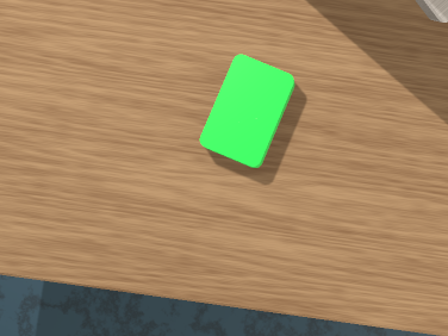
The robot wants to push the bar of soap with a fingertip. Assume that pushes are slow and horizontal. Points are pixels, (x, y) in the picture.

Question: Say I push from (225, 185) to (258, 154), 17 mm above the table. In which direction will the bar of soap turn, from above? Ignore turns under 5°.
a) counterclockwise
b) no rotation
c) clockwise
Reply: a
